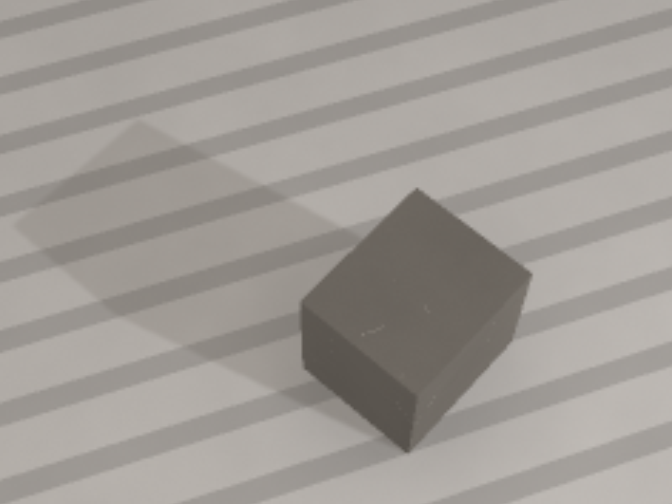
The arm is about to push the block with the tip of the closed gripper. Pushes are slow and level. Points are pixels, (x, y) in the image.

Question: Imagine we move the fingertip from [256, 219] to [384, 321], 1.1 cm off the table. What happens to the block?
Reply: It slides along with almost no turn.
